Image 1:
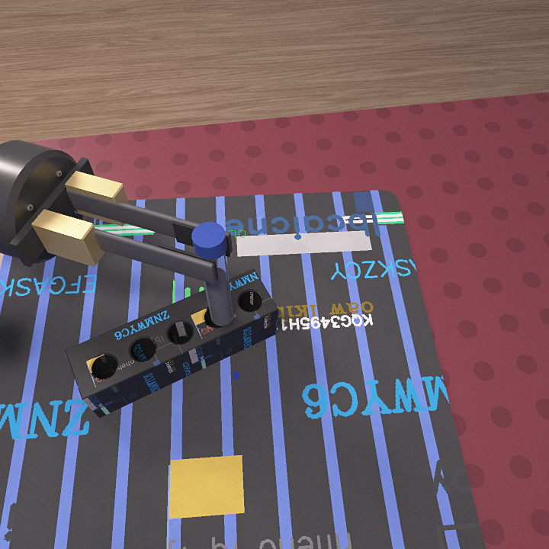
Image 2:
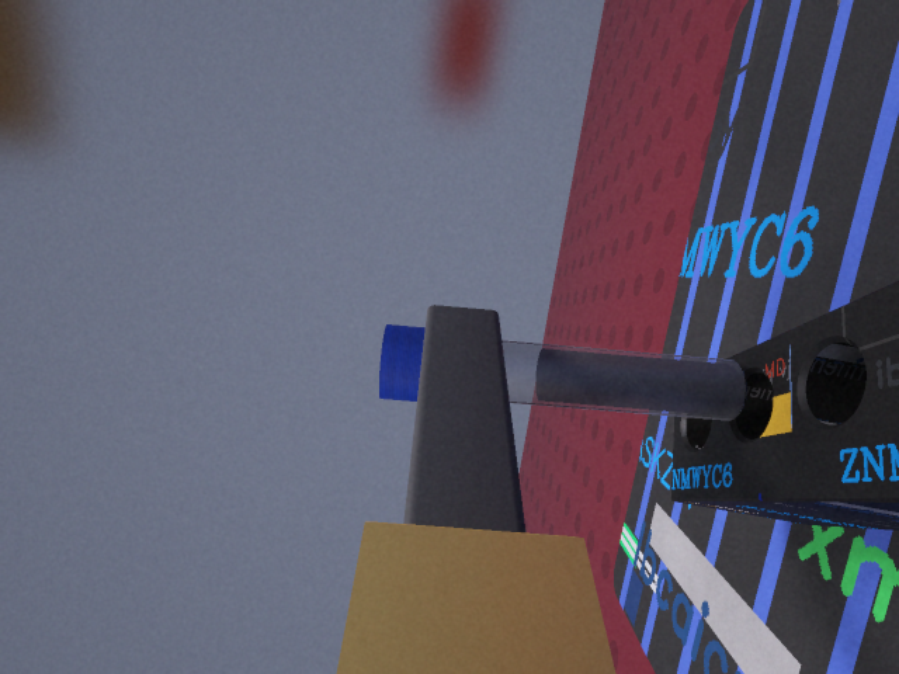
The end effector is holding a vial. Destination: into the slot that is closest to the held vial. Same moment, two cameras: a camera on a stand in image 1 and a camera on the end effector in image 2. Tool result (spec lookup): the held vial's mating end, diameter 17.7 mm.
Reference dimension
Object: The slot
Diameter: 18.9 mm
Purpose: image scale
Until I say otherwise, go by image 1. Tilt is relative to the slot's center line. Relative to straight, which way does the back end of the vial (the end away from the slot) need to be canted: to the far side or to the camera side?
Camera side

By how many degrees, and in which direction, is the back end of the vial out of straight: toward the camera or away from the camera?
5.2°, away from the camera

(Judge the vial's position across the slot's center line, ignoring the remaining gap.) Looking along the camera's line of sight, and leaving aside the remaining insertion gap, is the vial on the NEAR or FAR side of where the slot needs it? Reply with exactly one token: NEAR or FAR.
NEAR

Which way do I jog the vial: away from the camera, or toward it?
away

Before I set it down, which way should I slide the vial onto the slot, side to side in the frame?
Left
